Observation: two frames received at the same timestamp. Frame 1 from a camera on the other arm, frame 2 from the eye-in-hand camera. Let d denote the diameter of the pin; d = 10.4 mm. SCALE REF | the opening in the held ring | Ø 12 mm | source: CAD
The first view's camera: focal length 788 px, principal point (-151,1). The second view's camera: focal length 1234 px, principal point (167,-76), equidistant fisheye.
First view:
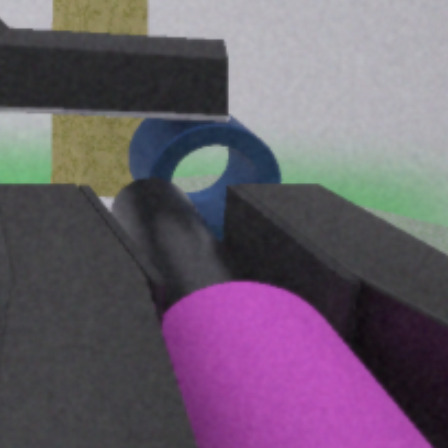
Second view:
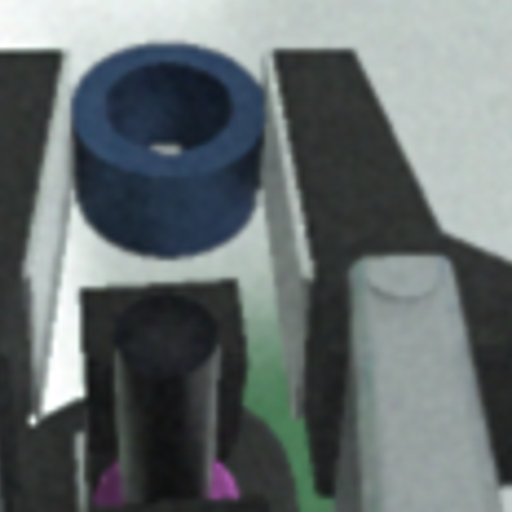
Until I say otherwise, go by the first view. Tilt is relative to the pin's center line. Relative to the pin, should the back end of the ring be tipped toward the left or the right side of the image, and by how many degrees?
Toward the right side, 2 degrees
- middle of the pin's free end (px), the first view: (151,215)
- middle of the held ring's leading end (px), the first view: (215,185)
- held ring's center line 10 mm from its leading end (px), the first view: (191,160)
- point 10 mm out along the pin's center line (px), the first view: (134,186)
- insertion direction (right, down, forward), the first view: [-0.13, 0.15, -0.98]
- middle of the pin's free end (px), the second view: (166,334)
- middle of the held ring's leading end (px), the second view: (166,190)
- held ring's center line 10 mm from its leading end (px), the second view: (168,118)
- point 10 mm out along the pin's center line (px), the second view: (166,268)
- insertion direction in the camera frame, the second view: [0.00, 0.84, 0.55]
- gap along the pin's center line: 9.4 mm
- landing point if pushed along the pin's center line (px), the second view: (166,253)
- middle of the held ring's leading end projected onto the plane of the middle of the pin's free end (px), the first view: (238,213)
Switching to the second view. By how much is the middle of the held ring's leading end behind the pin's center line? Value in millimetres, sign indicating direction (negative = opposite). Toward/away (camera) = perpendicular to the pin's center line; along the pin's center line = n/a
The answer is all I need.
10.8
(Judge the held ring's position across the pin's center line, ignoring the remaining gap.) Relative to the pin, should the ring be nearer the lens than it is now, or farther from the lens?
Nearer
